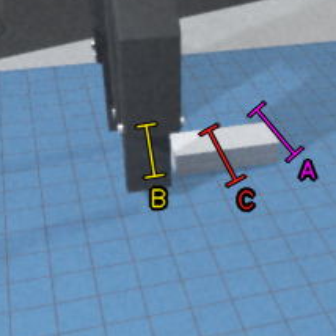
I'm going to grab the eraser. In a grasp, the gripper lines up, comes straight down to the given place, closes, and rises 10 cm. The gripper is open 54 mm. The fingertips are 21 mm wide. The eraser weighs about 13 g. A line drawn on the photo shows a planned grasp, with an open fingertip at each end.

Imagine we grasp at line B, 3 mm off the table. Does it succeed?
No
